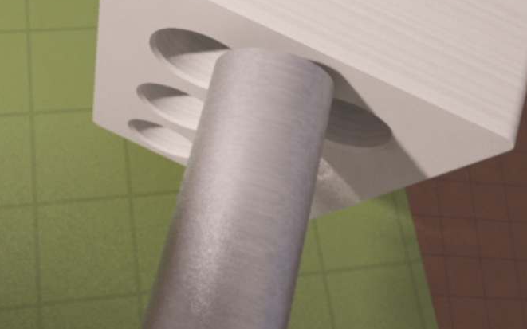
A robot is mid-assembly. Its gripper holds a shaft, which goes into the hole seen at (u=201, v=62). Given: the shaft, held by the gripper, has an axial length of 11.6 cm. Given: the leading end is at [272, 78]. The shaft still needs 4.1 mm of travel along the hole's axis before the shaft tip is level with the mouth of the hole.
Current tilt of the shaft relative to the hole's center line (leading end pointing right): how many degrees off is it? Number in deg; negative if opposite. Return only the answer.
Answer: -8
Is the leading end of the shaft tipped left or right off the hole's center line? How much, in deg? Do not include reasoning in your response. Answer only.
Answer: left, 8°
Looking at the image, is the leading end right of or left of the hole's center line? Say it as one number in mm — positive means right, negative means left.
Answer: 15.7
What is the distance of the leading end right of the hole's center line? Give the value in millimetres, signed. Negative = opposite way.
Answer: 15.7
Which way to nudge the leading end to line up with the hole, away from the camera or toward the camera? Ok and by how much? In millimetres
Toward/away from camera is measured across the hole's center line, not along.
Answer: away, 15.1 mm
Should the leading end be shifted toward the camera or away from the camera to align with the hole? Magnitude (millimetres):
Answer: away, 15.1 mm
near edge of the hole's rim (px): [208, 38]
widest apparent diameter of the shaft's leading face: 121 px
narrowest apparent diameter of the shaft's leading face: 52 px
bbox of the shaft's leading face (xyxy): [215, 47, 334, 105]
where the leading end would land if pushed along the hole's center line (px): [279, 62]
